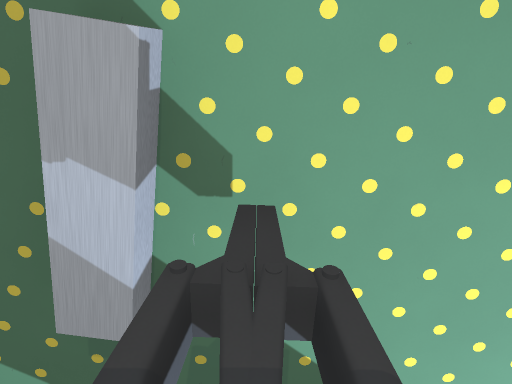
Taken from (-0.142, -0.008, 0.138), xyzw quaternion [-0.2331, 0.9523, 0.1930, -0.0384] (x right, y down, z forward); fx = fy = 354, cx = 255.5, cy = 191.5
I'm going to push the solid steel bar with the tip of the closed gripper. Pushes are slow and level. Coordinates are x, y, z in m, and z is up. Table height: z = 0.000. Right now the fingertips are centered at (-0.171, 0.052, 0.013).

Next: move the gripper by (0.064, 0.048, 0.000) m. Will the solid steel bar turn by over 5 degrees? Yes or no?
Yes

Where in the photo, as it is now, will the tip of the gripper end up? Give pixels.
(64, 253)

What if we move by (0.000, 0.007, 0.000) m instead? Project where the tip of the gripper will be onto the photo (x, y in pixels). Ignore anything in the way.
(247, 239)

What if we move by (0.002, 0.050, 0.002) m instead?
(200, 314)
